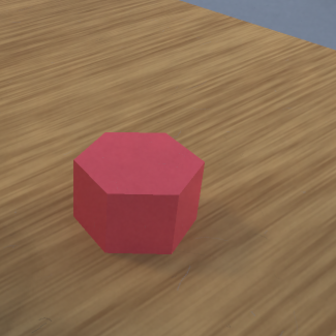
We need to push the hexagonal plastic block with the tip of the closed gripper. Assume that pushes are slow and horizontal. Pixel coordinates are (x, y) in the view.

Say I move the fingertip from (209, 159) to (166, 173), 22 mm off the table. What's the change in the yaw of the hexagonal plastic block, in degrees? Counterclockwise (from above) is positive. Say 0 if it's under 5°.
0
